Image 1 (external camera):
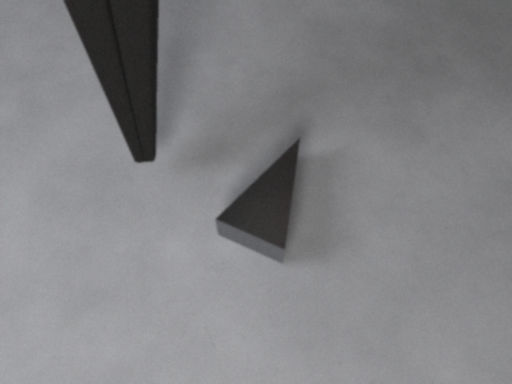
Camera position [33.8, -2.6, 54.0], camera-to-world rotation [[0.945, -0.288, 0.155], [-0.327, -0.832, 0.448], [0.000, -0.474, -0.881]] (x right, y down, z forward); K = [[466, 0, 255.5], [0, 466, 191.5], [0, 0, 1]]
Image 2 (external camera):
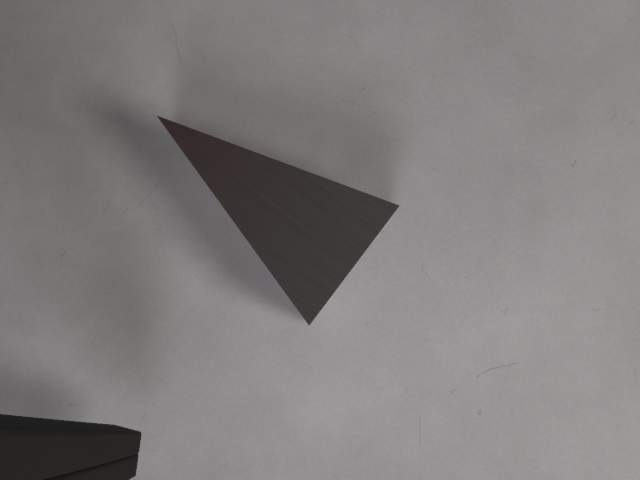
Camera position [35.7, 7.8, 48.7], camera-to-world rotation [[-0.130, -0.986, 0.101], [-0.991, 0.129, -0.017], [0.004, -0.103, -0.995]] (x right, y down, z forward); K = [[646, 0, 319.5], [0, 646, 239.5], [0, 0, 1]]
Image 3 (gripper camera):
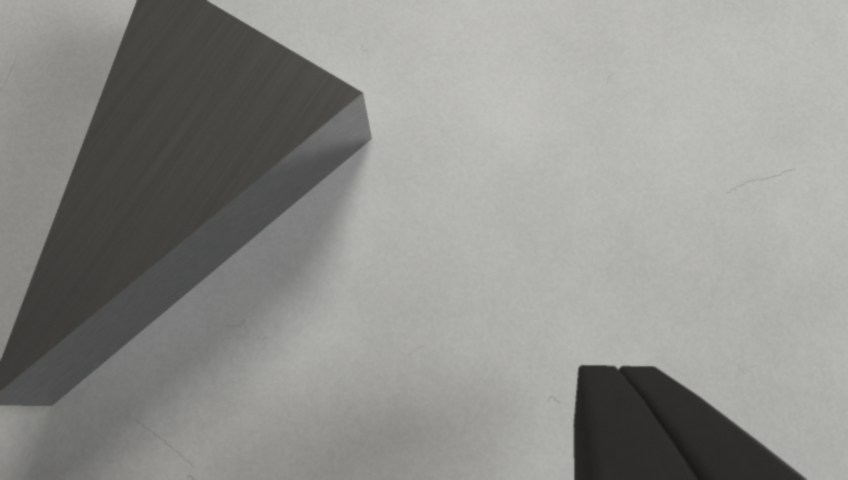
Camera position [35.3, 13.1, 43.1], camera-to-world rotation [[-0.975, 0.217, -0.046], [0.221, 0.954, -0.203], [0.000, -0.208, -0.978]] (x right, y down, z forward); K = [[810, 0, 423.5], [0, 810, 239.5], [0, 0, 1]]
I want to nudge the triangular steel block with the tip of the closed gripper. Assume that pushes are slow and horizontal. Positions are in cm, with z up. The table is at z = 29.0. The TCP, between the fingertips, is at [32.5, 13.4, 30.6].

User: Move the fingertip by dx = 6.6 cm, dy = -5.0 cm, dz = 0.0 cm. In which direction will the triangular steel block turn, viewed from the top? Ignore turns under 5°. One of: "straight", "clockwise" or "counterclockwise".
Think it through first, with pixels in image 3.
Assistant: The push goes from [612, 393] to [134, 173].
In image 3, it goes mostly left.
The center of mass is at [190, 166]. Projected to the push's height, it's at [181, 157].
The push's line passes below the center of mass.
Pushing left, below the center of mass, turns it clockwise.
Answer: clockwise

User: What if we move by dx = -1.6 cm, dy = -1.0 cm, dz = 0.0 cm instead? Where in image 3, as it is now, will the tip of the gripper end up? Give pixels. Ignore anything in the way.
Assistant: [693, 307]

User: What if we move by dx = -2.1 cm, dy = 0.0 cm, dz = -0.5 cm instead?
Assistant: [736, 363]
